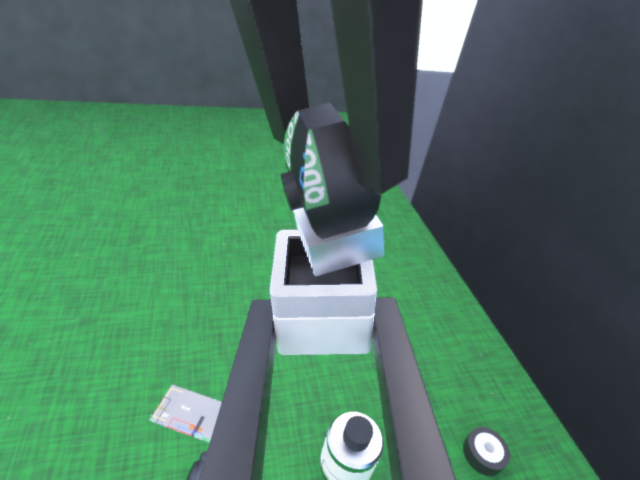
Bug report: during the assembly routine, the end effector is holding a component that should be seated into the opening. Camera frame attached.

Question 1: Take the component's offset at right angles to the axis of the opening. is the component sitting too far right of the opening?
yes
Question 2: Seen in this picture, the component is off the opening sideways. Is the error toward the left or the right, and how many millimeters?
Toward the right, 4.3 mm
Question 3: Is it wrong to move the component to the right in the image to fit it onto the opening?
Yes
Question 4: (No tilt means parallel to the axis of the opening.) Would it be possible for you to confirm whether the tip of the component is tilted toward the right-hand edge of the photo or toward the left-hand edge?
It is tilted toward the right-hand edge.
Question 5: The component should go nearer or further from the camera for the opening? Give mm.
Nearer, 2.2 mm.
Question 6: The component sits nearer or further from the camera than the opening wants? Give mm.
Further, 2.2 mm.
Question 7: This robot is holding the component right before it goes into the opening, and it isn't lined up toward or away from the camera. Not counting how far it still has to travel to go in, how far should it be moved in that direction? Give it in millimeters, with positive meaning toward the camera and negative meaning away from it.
+2.2 mm
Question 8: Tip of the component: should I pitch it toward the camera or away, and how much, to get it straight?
Toward, 2°
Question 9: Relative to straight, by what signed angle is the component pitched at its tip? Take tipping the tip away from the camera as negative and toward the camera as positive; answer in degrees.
-2°
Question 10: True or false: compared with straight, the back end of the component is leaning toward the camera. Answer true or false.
true
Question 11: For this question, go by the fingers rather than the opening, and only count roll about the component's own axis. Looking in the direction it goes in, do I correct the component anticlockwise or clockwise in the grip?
anticlockwise
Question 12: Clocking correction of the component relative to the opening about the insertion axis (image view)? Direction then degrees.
CW 15 deg
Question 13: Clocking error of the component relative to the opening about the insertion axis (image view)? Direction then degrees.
CCW 15 deg
